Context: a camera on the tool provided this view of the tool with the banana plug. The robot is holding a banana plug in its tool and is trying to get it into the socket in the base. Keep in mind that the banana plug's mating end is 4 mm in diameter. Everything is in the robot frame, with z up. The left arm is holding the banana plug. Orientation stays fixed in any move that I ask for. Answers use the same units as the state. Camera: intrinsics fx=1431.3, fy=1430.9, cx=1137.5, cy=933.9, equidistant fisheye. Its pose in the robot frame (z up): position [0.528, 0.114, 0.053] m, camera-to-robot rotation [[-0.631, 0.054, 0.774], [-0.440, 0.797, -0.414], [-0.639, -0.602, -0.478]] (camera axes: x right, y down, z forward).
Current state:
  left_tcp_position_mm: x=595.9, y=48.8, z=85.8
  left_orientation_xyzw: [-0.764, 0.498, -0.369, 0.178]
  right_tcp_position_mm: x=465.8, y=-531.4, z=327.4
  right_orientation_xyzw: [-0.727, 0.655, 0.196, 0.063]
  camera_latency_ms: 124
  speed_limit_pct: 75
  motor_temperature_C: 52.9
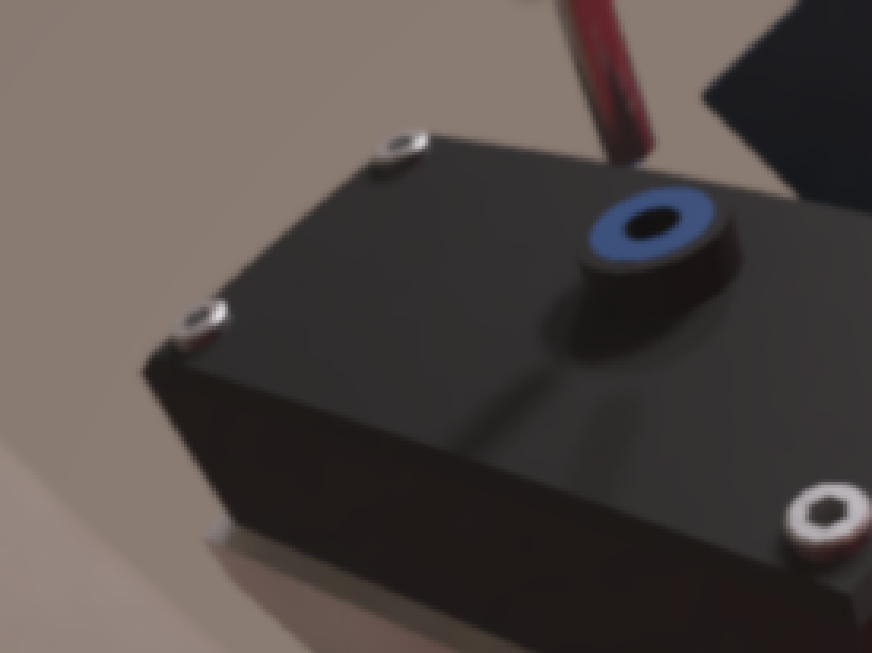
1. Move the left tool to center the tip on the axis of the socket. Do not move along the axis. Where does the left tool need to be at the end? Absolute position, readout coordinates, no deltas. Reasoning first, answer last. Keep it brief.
Now at x=595.9, y=48.8, z=85.8
Move by x=0.3, y=-0.4, z=0.3
x: 595.9 + 0.3 = 596.2
y: 48.8 - 0.4 = 48.4
z: 85.8 + 0.3 = 86.1
Answer: x=596.2, y=48.4, z=86.1

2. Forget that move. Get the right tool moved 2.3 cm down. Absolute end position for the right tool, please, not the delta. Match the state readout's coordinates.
x=465.8, y=-531.4, z=304.4
